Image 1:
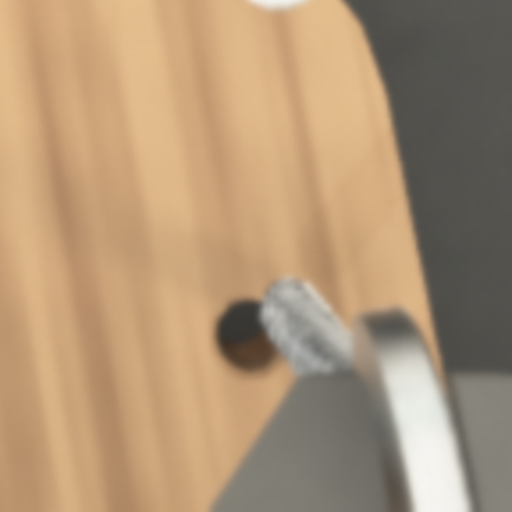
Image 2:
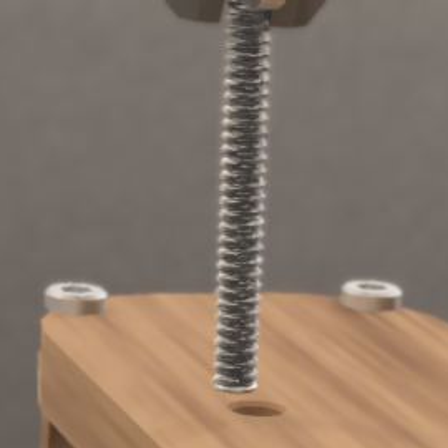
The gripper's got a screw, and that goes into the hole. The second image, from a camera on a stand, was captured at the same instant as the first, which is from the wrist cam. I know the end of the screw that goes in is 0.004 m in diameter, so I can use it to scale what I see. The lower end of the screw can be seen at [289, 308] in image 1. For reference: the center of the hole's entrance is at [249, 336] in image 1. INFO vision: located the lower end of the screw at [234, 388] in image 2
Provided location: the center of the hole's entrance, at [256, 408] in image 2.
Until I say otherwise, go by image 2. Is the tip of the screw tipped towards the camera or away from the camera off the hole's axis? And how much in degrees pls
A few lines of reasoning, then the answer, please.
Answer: If it were straight, the screw would be seen about 75° from end-on
It's seen about 74° from end-on
Its rear end leans 75 - 74 = 1° towards the camera, so its tip points away from the camera
Answer: Away, 1°
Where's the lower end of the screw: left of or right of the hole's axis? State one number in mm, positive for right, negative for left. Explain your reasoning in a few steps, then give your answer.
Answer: Tip at [234, 388], hole at [256, 408]
Gap along the axis ≈ 2.4 mm
Pushed straight in, it lands at [233, 414]
Its miss has a component of 23.1 px left
Scale that way ≈ 11.47 px/mm
Offset = 23.1 / 11.47 = 2.0 mm
Answer: -2.0
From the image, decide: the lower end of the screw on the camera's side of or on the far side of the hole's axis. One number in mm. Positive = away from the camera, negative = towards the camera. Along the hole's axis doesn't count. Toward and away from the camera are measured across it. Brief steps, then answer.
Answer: Image 2: tip at [234, 388], hole at [256, 408]
Image 1: tip at [289, 308], hole at [249, 336]
Let g be the gap along the axis, d the offset away from image 2's camera, and s the offset to the right in image 2
s ≈ -2.0 mm
In image 2 it looks 1.6 mm out along the axis: 0.97 g + 0.26 d = 1.6
In image 1 it looks -0.4 mm out along the axis: 0.25 g + 0.81 d - 0.53 s = -0.4
Solving: g = 2.3 mm, d = -2.5 mm
Answer: -2.5
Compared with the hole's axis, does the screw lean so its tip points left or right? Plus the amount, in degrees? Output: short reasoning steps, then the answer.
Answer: Tip at [234, 388]
30 mm back along its center line: [248, 44]
If it were straight, that would be at [256, 44]
The difference has a component of 8.0 px left
At about 11.94 px/mm, that's 8.0 / 11.94 = 0.7 mm
Its rear end leans asin(0.7 / 30) = 1° that way, so its tip points right
Answer: Right, 1°
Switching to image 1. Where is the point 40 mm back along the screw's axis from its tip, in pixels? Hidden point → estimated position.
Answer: [425, 496]
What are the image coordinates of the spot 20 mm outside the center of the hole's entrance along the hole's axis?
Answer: [289, 425]
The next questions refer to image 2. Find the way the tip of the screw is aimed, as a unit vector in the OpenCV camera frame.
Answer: [-0.06, 0.95, 0.29]
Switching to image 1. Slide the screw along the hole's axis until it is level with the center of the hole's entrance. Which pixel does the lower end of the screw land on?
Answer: [284, 300]
